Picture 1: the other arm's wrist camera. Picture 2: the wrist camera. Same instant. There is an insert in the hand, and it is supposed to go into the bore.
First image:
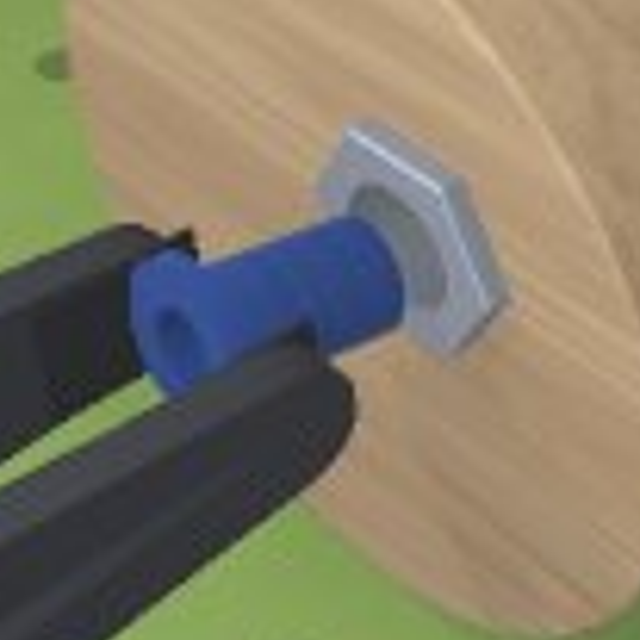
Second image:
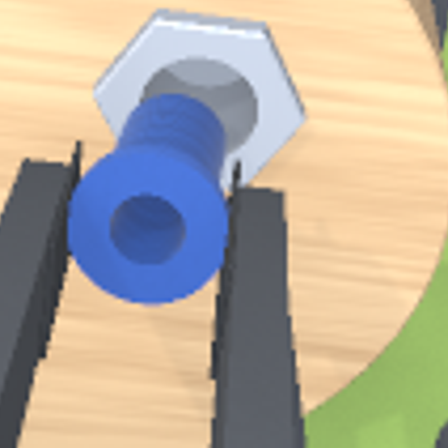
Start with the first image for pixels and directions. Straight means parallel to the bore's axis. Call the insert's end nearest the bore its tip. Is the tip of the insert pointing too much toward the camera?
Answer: No

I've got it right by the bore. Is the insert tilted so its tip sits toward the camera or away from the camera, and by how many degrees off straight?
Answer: Tip away from the camera, 4°

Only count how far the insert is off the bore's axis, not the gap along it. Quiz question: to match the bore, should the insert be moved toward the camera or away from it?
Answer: Toward it

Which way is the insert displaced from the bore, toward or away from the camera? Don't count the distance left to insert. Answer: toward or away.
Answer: away

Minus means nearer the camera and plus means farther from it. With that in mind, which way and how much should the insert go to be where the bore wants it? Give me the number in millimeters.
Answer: -4 mm

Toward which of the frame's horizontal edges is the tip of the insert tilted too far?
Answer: Toward the bottom edge

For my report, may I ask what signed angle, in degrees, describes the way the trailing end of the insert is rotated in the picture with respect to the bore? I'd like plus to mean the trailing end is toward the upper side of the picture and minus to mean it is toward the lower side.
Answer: +8°

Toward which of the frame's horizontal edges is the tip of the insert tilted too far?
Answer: Toward the bottom edge
